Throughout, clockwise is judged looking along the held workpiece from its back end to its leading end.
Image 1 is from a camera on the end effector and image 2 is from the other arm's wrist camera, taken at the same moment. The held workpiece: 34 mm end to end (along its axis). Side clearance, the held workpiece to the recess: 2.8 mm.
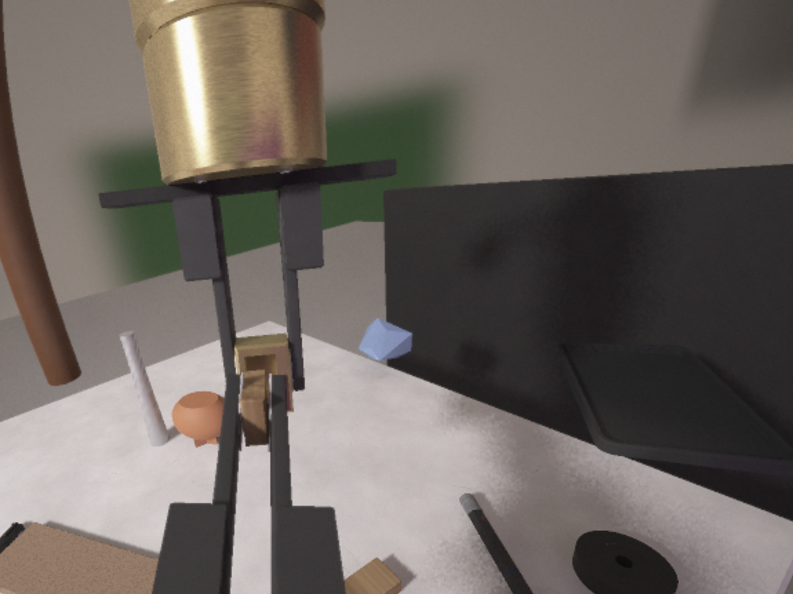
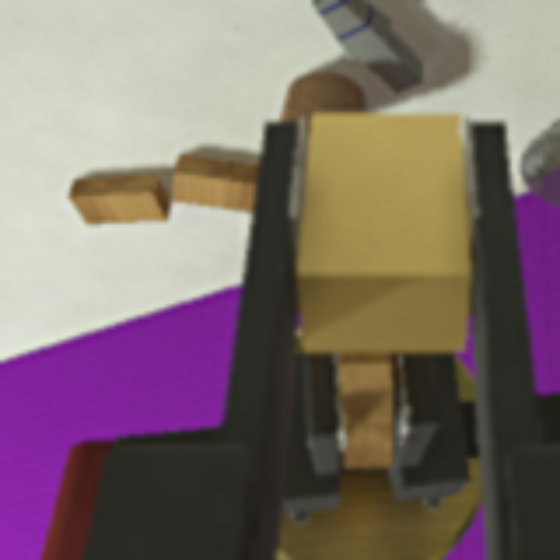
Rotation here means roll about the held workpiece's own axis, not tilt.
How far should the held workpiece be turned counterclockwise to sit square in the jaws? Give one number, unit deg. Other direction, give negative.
-7
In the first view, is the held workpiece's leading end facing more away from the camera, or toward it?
Away
